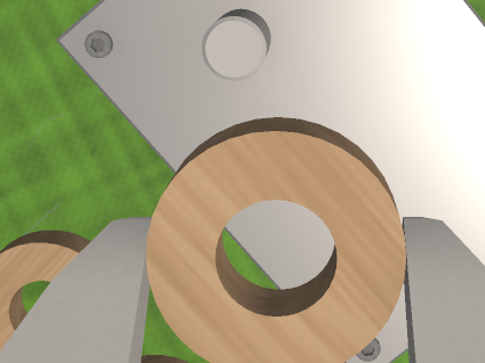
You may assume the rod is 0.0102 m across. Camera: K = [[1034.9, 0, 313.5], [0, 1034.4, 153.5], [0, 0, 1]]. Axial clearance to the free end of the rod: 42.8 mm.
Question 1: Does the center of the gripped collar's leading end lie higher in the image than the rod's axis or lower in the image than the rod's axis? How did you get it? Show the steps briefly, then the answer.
Leading end at (278, 235), rod at (233, 49)
Gap along the axis ≈ 42.8 mm
Pushed straight on, it lands at (287, 160)
Its miss has a component of 111.3 px down in the image
Scale that way ≈ 6.24 px/mm
Offset = 111.3 / 6.24 = 17.8 mm
Final answer: Lower
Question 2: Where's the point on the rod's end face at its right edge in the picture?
(262, 49)
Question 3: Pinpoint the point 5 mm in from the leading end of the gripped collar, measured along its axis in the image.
(277, 247)
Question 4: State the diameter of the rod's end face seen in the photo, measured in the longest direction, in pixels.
57
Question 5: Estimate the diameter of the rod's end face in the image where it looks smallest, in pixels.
56
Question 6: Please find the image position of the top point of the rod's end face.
(233, 20)
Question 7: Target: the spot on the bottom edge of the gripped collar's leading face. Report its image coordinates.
(279, 348)
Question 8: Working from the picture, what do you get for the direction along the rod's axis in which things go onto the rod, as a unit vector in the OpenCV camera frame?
[0.00, -0.20, 0.98]
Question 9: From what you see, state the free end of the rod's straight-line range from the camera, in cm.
16.3 cm
